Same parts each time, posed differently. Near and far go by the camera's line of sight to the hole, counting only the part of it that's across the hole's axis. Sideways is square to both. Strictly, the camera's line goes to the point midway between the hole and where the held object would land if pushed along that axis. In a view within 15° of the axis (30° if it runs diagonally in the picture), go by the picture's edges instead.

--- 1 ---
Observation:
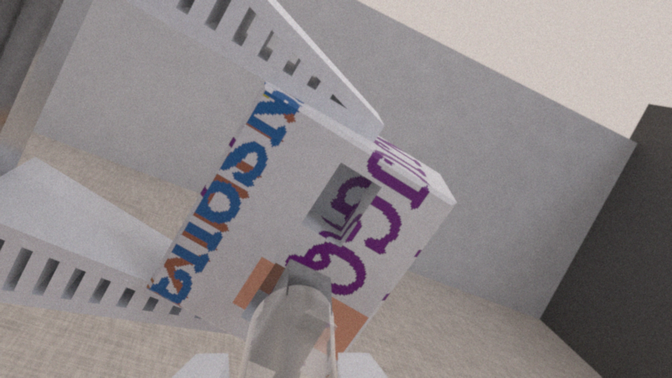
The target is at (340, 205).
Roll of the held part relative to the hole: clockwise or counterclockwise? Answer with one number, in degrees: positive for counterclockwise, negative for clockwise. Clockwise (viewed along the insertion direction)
4
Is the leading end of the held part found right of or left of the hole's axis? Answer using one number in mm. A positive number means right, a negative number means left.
-6.6
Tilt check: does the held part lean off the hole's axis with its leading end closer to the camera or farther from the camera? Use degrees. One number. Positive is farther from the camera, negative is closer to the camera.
-1
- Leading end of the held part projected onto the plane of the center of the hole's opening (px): (297, 275)
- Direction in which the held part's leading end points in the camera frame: [-0.03, -0.32, 0.95]

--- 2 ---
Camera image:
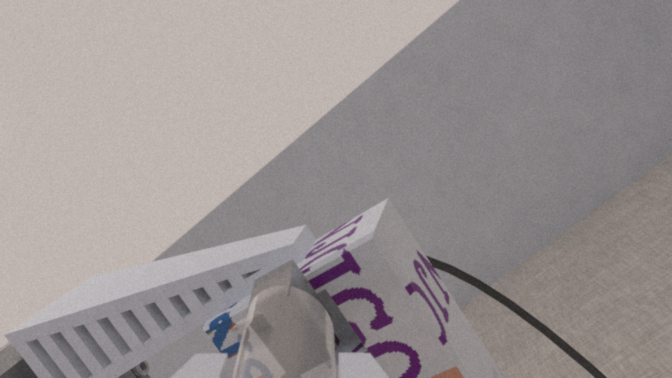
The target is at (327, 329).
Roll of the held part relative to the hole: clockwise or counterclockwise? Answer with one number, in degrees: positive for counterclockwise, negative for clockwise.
-4
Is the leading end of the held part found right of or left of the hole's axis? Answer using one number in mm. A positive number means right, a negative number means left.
-8.5
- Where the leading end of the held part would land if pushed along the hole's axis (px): (298, 289)
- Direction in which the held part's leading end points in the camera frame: [-0.03, -0.32, 0.95]

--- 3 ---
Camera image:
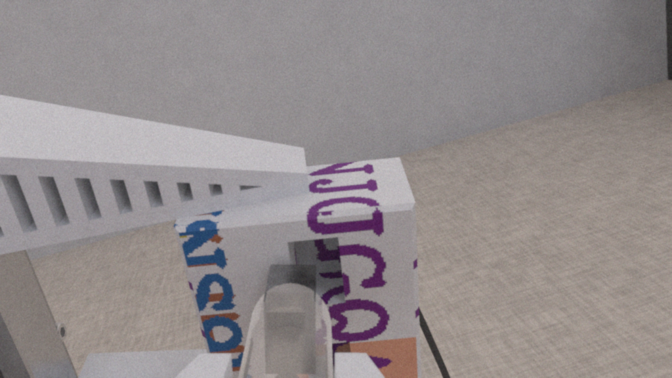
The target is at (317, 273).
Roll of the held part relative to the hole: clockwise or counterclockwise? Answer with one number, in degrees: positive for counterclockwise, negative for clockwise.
-7
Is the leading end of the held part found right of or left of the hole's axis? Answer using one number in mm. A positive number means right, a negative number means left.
-4.2
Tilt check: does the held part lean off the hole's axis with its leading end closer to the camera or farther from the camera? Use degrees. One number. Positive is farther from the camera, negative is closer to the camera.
8
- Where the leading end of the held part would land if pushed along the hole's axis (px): (294, 291)
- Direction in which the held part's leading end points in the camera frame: [-0.03, -0.32, 0.95]

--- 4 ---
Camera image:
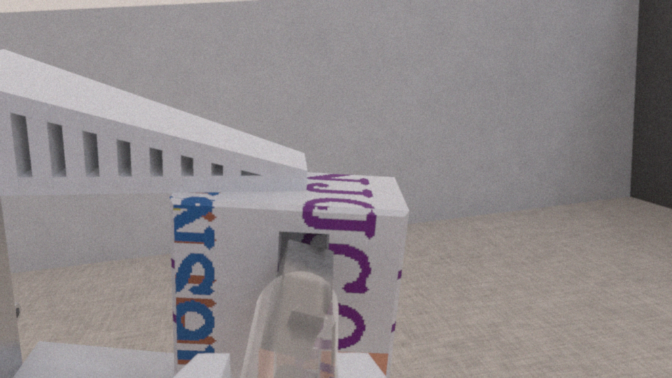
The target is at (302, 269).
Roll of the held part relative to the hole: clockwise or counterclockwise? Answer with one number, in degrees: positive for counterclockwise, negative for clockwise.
-13
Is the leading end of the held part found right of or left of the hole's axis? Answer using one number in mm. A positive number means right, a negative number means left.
-0.2
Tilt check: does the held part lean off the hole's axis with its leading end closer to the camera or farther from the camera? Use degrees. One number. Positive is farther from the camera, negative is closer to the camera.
-9
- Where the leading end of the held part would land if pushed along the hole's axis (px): (301, 269)
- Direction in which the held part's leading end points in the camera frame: [0.01, -0.47, 0.89]

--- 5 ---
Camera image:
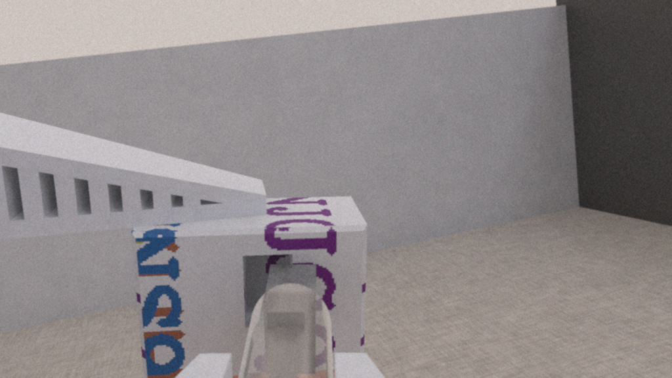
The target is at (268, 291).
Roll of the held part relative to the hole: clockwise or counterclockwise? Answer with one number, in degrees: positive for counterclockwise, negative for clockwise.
0
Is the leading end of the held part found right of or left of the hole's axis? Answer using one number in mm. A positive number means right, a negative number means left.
4.6
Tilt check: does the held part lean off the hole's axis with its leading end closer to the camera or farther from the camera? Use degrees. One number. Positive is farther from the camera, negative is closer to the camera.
-4
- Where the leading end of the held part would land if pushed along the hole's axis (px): (293, 290)
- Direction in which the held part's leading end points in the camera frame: [-0.03, -0.32, 0.95]

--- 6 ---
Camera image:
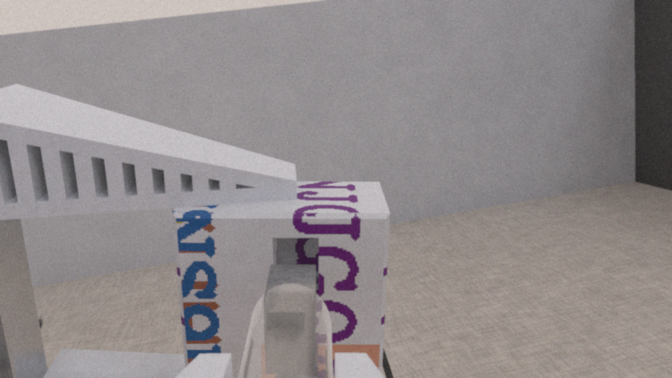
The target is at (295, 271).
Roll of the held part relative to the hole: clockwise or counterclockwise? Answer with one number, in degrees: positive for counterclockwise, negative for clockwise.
0
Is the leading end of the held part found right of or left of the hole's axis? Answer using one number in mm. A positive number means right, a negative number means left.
0.0
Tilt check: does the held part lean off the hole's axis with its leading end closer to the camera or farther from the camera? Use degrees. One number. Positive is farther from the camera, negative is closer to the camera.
0
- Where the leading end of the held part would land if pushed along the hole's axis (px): (295, 271)
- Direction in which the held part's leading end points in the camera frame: [-0.03, -0.32, 0.95]

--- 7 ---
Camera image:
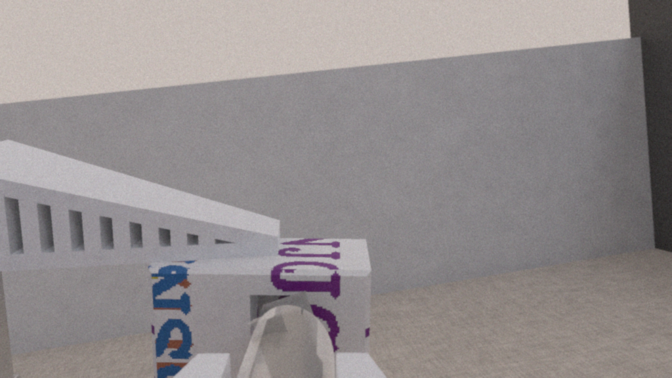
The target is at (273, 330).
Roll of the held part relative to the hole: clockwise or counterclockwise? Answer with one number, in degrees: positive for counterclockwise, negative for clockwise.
19
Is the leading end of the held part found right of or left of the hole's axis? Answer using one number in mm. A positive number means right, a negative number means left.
4.2
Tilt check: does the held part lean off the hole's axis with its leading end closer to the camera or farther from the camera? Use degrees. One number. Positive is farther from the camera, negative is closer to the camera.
6
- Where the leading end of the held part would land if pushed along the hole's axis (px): (297, 321)
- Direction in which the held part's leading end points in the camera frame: [-0.02, -0.09, 1.00]

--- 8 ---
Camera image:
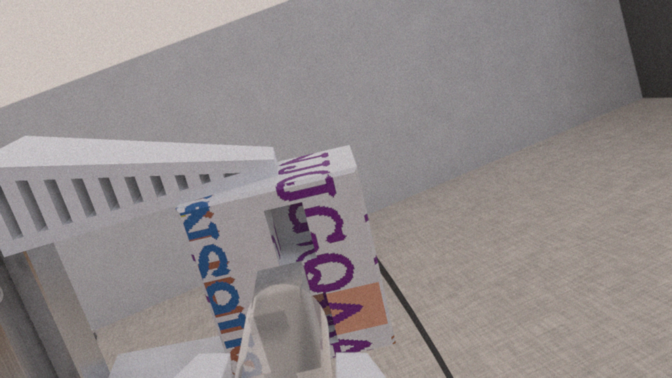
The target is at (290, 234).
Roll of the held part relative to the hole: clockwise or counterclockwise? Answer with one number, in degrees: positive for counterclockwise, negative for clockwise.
0
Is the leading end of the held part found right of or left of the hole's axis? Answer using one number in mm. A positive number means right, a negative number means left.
0.2
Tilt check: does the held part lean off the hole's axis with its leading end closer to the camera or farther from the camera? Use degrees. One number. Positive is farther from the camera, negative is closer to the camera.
0
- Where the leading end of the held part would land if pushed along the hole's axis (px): (291, 234)
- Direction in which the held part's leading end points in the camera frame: [-0.05, -0.32, 0.95]
